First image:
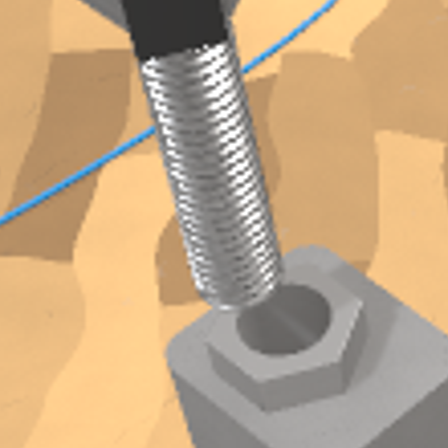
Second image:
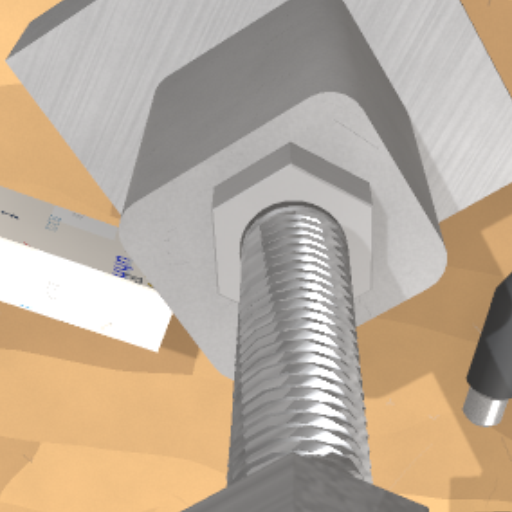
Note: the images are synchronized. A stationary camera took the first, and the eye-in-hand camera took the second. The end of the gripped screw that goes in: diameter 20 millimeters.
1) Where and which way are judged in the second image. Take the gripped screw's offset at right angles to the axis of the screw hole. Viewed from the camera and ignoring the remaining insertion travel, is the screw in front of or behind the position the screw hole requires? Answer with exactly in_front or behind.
in_front
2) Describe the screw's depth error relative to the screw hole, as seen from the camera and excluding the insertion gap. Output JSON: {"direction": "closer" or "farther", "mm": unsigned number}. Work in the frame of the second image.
{"direction": "closer", "mm": 7.3}
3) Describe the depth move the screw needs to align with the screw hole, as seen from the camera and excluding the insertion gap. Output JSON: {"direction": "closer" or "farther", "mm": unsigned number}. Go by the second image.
{"direction": "farther", "mm": 7.3}
